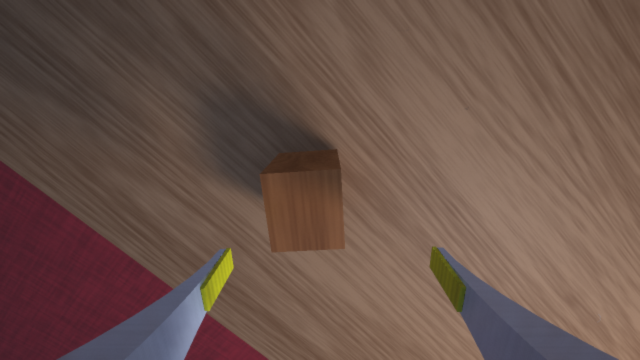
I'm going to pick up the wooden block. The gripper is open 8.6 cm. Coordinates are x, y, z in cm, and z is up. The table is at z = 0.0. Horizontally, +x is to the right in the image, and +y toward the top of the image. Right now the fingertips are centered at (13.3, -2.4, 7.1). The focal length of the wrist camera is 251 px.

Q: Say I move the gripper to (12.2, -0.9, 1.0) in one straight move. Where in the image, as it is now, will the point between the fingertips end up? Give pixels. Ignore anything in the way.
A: (313, 180)

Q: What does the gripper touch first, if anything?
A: Nothing
